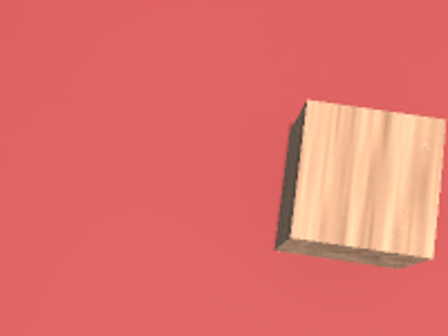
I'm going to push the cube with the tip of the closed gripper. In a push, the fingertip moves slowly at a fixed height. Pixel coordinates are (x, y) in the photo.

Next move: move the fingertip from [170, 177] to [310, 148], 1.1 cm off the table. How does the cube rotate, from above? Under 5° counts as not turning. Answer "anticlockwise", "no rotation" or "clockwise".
clockwise
